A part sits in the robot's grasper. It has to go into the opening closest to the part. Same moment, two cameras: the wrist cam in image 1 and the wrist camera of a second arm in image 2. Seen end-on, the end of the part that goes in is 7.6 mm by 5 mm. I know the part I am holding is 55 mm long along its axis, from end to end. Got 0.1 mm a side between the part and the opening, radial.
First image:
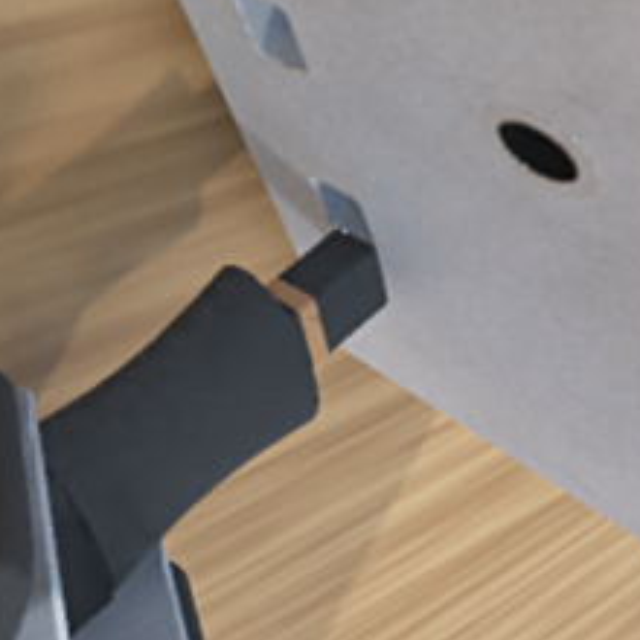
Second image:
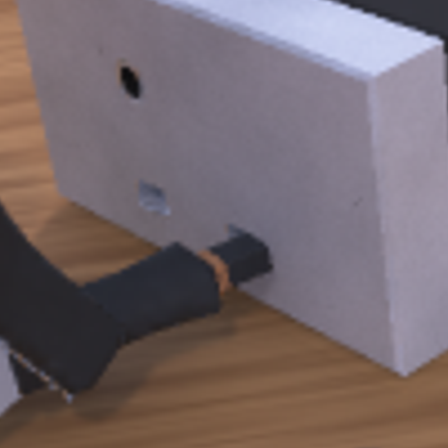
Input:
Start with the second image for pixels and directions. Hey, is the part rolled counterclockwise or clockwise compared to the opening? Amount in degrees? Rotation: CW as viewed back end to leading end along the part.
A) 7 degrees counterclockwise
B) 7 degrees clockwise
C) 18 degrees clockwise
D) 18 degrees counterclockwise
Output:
A
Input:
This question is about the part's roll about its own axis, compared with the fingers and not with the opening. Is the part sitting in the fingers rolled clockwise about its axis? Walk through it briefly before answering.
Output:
Across its leading end, its midline runs from (257, 237) to (263, 264)
Square in the fingers, that would run from (255, 237) to (265, 265)
So it's rolled about 14° clockwise
Answer: Yes
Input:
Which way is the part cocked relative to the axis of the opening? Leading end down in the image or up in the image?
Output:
Down
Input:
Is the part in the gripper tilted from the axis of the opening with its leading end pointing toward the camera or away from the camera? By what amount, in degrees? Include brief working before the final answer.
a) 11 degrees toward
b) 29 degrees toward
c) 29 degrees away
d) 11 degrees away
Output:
If it were straight, the part would be seen about 59° from end-on
It's seen about 70° from end-on
Its back end leans 70 - 59 = 11° away from the camera, so its leading end points toward the camera
Answer: a
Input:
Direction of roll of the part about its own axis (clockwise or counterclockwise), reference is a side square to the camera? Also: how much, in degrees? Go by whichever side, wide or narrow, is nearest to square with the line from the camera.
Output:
Hard to tell from this view: probably between 39 degrees clockwise and 6 degrees counterclockwise. A closer look or another angle would help.
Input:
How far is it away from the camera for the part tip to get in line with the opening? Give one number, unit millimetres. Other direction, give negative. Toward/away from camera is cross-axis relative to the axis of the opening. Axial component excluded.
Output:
5.6
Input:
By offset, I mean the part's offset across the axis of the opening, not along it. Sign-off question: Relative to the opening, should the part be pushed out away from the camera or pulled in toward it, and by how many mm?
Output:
Out away from the camera, 5.6 mm
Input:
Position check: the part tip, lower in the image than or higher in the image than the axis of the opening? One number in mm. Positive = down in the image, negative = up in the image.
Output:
2.4
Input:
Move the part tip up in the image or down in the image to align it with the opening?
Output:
Up
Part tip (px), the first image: (362, 265)
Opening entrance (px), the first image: (343, 213)
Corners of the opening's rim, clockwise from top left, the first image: (309, 175), (357, 201), (376, 250), (330, 224)
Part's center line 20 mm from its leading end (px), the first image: (203, 398)
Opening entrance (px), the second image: (243, 243)
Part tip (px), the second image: (260, 251)
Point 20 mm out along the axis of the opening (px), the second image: (148, 295)
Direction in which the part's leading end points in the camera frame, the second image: [0.84, -0.37, 0.40]
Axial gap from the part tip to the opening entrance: 1.2 mm
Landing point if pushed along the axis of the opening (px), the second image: (265, 248)
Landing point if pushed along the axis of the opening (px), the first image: (370, 256)
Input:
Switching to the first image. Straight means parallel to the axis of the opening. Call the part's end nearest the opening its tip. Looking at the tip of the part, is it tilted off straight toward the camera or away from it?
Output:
Away
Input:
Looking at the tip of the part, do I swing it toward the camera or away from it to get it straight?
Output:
Toward
